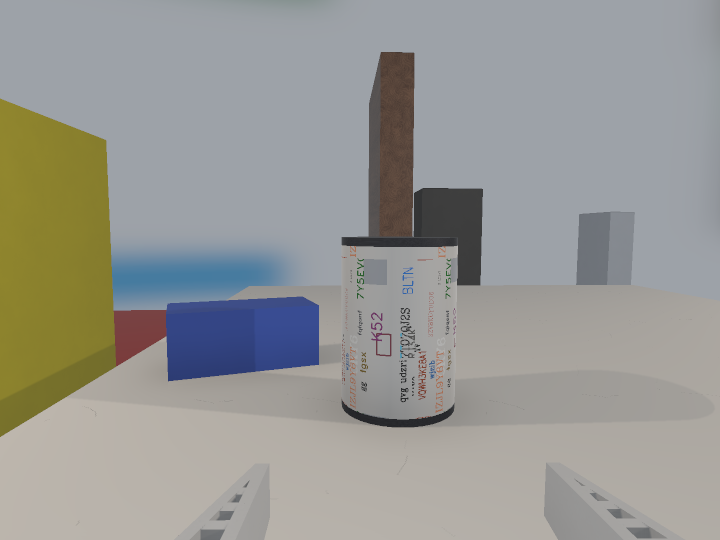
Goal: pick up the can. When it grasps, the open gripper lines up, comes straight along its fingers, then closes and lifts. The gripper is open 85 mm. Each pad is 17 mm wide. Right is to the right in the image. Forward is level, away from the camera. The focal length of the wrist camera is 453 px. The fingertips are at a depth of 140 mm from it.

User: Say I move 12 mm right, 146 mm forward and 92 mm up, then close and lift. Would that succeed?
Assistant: No.

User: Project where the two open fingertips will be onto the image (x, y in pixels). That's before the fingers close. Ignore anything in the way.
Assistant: (333, 211) and (472, 211)

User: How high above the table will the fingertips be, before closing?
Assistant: 126 mm
